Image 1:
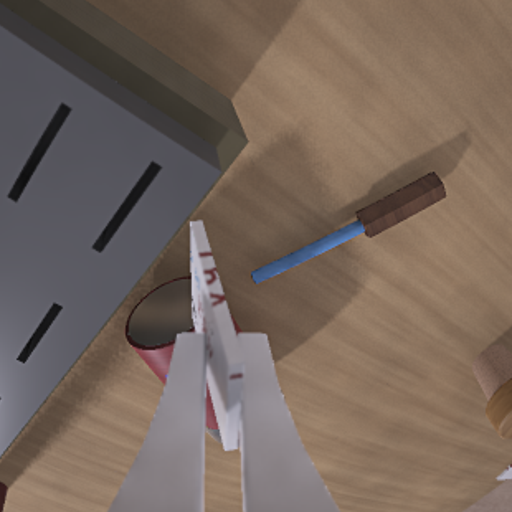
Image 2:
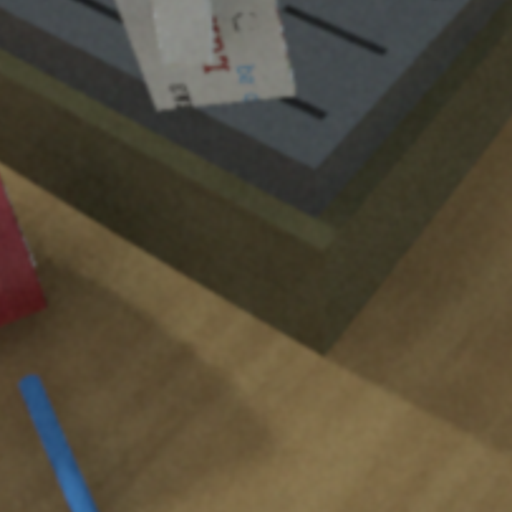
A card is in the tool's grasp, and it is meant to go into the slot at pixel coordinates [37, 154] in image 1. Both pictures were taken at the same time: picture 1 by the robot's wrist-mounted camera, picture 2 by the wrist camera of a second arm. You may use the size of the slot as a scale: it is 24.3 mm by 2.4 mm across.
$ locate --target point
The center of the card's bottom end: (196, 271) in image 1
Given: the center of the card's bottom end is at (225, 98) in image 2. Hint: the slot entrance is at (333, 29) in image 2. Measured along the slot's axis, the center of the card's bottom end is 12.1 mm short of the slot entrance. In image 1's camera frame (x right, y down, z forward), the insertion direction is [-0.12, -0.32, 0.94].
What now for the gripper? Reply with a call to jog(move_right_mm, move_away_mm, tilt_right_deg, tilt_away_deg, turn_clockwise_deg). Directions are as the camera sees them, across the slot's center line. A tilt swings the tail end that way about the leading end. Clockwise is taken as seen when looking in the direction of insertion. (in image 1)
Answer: jog(-35.2, -10.0, -8, -5, 36)
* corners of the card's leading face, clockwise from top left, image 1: (190, 220), (201, 219), (202, 314), (192, 315)
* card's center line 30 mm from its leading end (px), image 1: (230, 402)
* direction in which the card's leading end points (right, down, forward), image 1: [-0.23, -0.43, 0.87]
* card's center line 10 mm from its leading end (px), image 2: (214, 60)
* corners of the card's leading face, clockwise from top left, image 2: (157, 101), (294, 86), (294, 96), (157, 110)
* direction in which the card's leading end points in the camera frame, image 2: [0.10, 0.56, 0.82]
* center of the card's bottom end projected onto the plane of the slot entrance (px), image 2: (230, 146)
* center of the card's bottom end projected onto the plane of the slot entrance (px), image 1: (193, 238)
